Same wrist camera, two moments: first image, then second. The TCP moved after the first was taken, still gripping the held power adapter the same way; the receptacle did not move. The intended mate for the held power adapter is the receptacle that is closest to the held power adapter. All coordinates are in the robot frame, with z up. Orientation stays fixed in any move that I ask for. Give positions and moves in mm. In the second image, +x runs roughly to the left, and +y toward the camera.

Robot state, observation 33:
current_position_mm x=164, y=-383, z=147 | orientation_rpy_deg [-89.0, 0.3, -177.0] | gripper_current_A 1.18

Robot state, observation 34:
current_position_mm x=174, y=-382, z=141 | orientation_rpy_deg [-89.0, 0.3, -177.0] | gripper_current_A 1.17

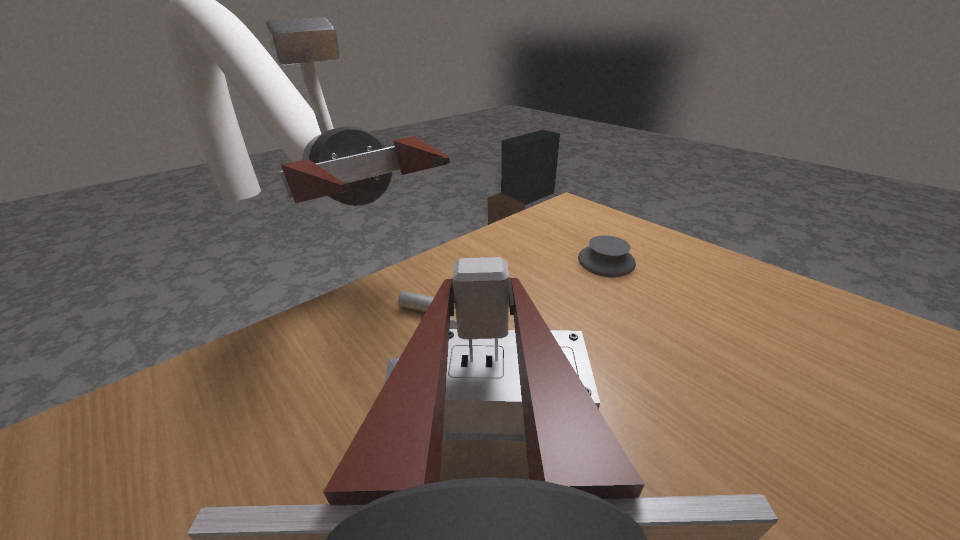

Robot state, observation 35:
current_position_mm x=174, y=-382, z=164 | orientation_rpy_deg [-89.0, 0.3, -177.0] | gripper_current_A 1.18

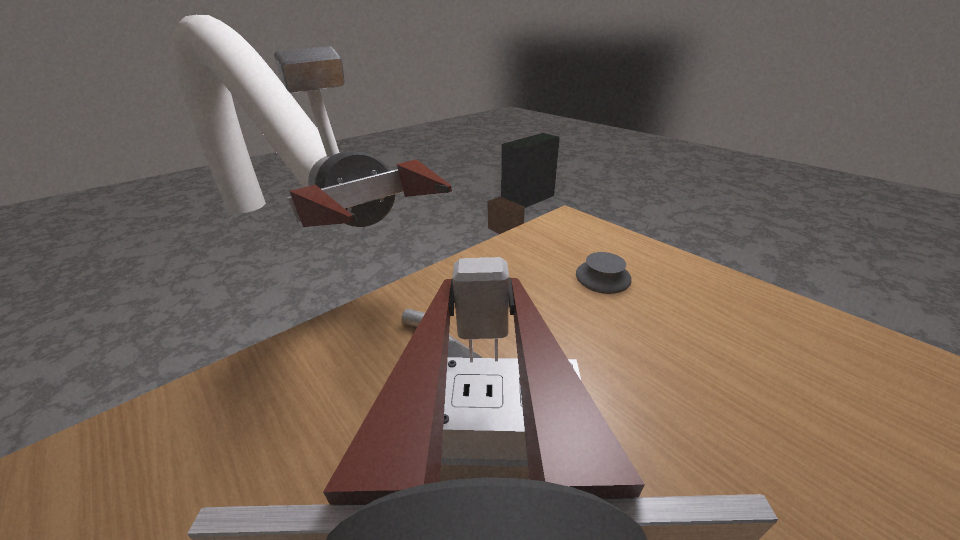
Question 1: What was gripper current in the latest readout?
1.18 A
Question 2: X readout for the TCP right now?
174
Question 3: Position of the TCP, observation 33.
x=164, y=-383, z=147
